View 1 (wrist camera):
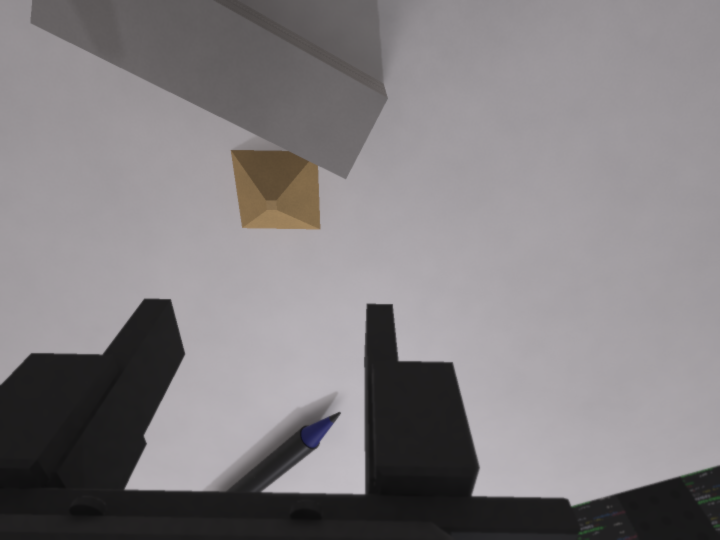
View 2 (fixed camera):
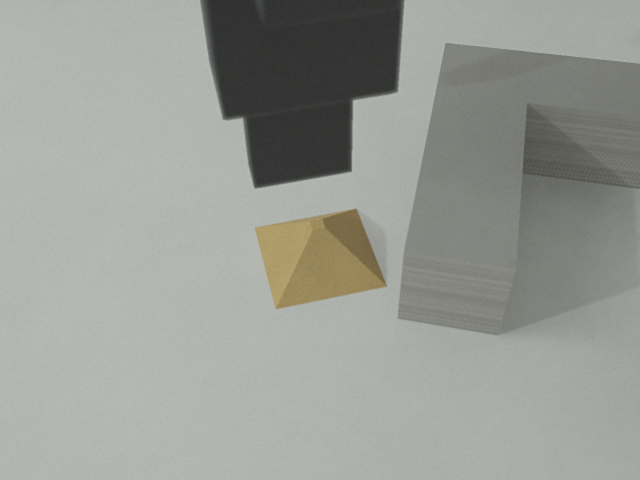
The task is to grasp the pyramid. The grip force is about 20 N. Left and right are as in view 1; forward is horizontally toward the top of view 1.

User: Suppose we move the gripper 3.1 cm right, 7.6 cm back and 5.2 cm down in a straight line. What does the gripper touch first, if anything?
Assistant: Nothing
